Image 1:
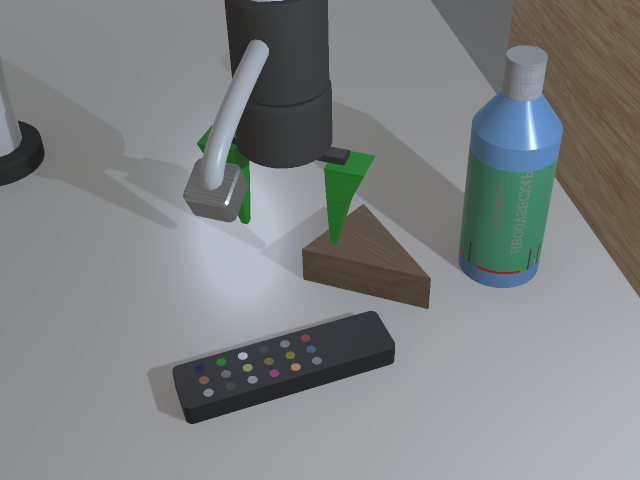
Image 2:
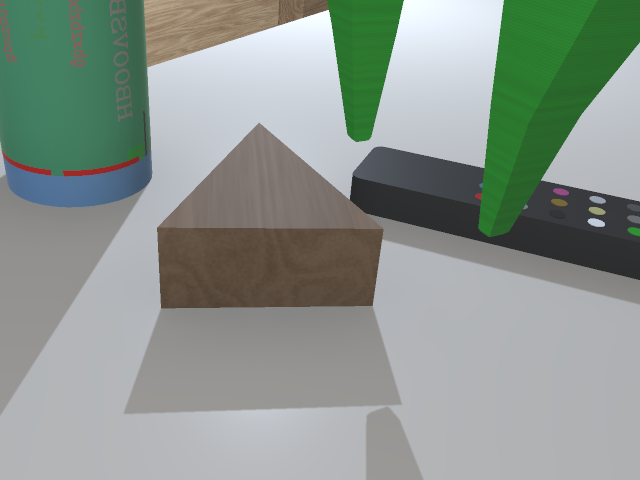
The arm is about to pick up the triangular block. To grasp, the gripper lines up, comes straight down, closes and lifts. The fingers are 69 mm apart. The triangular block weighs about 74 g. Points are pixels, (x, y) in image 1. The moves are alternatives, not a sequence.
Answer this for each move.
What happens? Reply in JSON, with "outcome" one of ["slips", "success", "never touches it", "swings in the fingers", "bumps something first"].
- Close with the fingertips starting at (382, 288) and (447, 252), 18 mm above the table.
{"outcome": "bumps something first"}
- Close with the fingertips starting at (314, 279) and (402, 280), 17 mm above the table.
{"outcome": "bumps something first"}
